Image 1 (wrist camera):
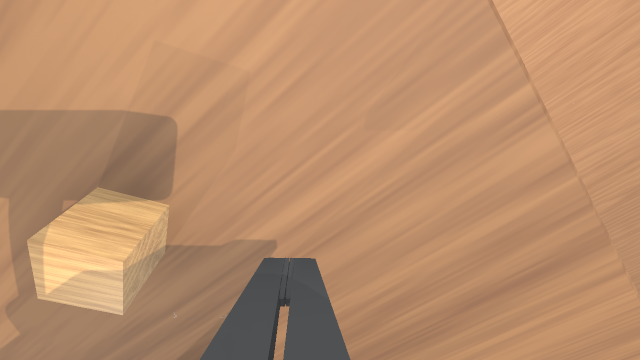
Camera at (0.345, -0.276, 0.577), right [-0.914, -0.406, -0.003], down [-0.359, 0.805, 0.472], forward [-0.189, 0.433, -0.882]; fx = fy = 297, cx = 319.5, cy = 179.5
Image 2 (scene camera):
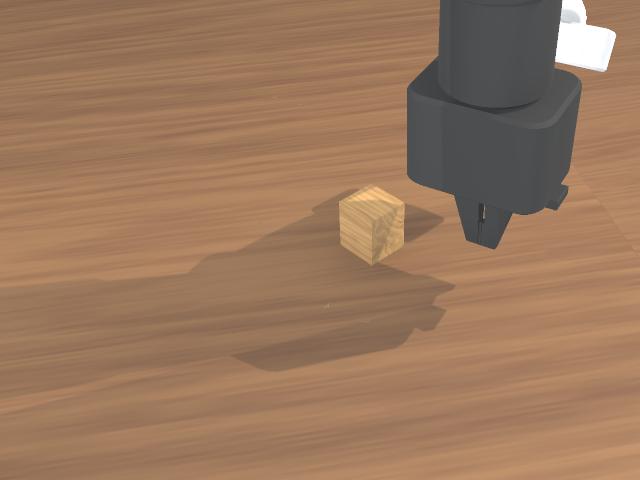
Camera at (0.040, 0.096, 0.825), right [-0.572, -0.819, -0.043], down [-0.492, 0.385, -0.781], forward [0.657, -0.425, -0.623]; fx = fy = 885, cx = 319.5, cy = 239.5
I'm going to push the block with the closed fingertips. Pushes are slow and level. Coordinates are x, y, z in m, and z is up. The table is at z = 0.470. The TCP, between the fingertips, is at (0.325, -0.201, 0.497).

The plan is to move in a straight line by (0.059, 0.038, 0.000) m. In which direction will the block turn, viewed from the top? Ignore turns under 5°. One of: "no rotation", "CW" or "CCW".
CW

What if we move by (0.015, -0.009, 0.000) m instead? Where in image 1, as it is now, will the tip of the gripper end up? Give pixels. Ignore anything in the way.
(257, 229)
